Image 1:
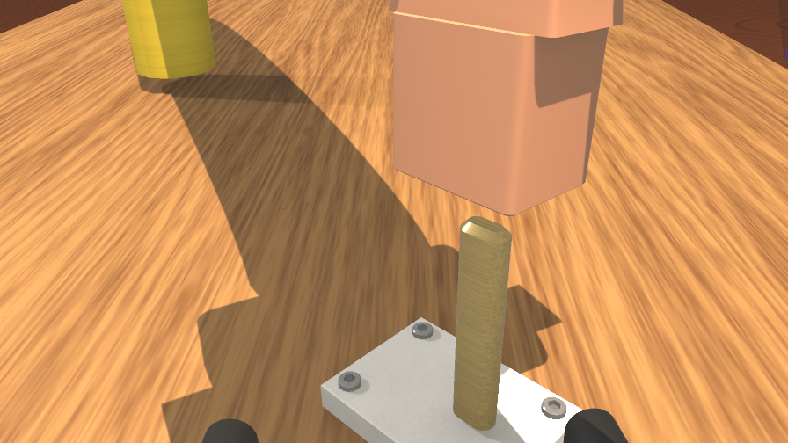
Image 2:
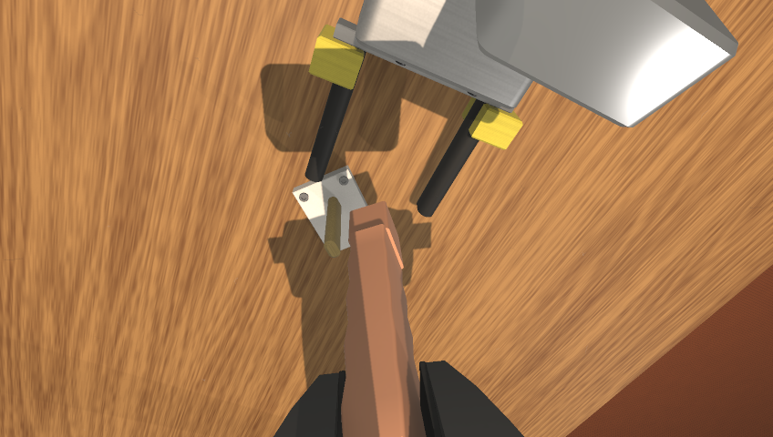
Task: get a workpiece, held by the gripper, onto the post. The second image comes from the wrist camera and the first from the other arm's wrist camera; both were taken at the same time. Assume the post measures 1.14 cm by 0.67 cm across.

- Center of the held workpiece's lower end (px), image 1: (486, 175)
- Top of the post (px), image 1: (486, 223)
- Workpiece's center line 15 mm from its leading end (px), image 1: (495, 56)
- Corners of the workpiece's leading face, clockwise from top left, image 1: (389, 168), (468, 142), (588, 183), (510, 219)
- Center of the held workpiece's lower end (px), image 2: (374, 225)
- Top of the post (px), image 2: (332, 251)
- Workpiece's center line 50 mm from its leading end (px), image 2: (381, 319)
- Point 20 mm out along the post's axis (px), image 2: (330, 275)
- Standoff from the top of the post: 28.6 mm
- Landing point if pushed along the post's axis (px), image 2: (370, 194)
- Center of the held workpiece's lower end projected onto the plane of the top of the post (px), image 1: (476, 348)

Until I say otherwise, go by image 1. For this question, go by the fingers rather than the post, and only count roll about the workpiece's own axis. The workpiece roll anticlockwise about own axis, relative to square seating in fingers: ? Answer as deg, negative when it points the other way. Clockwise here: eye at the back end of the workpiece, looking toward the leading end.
15

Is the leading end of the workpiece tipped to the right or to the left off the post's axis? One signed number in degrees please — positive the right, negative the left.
-1

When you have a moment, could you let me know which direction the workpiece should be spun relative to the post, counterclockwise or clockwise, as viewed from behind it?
Counterclockwise

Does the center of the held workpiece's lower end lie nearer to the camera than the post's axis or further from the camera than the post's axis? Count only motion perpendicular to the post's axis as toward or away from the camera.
Nearer

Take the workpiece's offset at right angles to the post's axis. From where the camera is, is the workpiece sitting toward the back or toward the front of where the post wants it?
front

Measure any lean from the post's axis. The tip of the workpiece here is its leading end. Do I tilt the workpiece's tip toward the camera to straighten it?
No.

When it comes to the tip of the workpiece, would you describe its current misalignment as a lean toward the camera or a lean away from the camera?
Toward

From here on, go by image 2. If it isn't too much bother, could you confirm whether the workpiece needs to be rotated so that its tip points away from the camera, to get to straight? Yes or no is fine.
Yes
